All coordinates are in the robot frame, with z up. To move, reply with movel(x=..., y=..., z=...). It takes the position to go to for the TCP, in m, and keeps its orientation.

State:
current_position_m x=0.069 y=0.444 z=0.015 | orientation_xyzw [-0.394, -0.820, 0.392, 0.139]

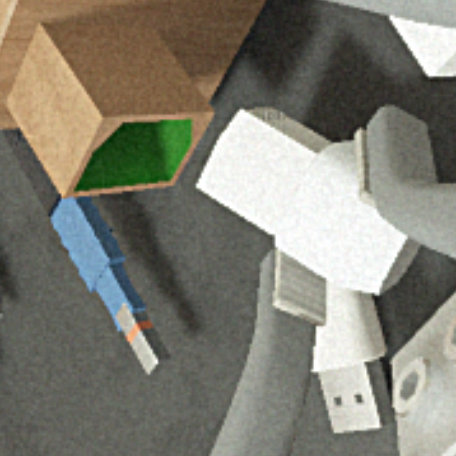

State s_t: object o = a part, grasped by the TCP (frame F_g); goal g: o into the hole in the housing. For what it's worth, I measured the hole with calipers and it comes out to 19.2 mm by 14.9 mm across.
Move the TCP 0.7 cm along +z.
movel(x=0.069, y=0.444, z=0.022)
